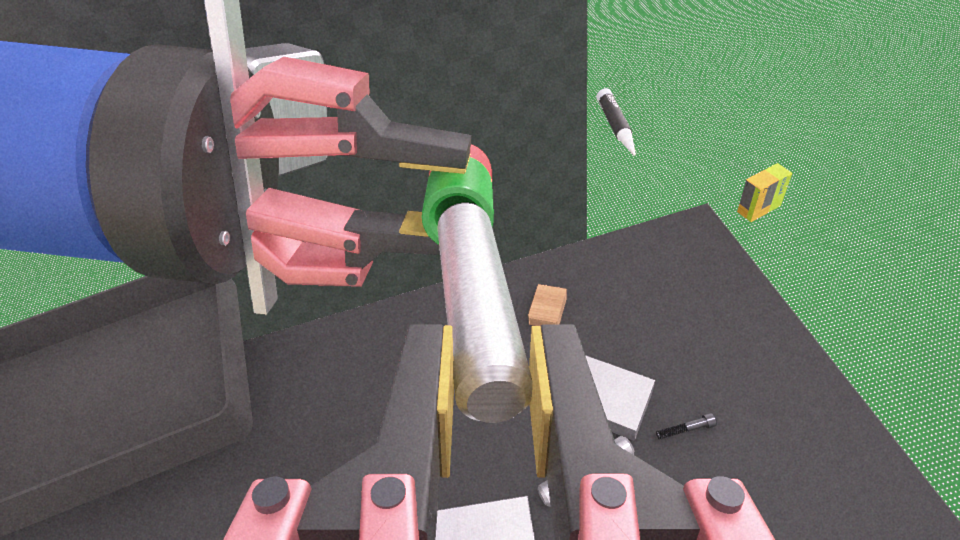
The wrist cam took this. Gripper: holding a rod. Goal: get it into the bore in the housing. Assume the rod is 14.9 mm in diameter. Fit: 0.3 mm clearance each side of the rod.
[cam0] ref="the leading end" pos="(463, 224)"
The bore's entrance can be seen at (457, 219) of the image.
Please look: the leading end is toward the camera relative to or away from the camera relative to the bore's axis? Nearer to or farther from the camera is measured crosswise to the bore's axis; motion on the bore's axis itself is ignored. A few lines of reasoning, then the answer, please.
Leading end at (463, 224), bore at (457, 219)
Gap along the axis ≈ 26.1 mm
Pushed straight in, it lands at (465, 186)
Its miss has a component of 33.2 px toward the camera
Scale that way ≈ 2.81 px/mm
Offset = 33.2 / 2.81 = 11.8 mm
Answer: Toward
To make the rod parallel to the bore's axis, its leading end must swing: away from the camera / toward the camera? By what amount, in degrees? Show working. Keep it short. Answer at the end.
If it were straight, the rod would be seen about 27° from end-on
It's seen about 29° from end-on
Its back end leans 29 - 27 = 2° away from the camera, so its leading end points toward the camera
Answer: Away, 2°
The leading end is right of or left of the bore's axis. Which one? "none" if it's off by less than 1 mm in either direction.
Right
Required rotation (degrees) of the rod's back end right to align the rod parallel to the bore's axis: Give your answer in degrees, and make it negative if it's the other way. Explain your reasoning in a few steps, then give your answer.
Leading end at (463, 224)
50 mm back along its center line: (484, 338)
If it were straight, that would be at (458, 334)
The difference has a component of 26.7 px right
At about 4.79 px/mm, that's 26.7 / 4.79 = 5.6 mm
Its back end leans asin(5.6 / 50) = 6° that way, so its leading end points left
Answer: -6
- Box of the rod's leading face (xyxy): [444, 206, 482, 240]
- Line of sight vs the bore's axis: 27°
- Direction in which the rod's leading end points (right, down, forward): [-0.11, -0.55, 0.83]
